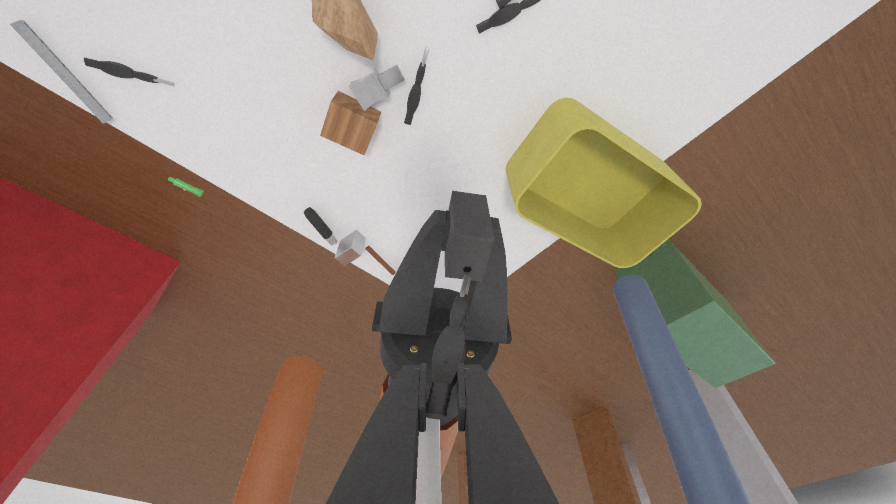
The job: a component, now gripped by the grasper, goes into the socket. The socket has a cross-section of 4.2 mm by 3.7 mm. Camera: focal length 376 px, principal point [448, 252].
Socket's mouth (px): [467, 269]
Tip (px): [467, 277]
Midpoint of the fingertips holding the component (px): [441, 374]
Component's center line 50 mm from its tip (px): [446, 367]
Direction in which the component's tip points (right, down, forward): [0.19, -0.58, 0.79]
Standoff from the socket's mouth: 4 mm
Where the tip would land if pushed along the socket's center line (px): [466, 271]
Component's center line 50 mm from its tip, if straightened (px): [475, 372]

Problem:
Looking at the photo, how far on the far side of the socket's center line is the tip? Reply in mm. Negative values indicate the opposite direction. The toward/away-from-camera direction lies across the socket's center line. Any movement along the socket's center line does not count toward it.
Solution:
1

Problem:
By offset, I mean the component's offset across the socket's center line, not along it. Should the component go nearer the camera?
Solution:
Yes

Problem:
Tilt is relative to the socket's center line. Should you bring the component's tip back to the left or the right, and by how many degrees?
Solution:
The left, 11°

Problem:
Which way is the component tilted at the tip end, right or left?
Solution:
Right

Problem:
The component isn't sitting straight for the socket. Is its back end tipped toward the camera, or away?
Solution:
Toward

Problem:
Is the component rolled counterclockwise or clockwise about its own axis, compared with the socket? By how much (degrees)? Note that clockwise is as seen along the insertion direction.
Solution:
Hard to tell from this view: probably between 5° counterclockwise and 45° counterclockwise. A closer look or another angle would help.
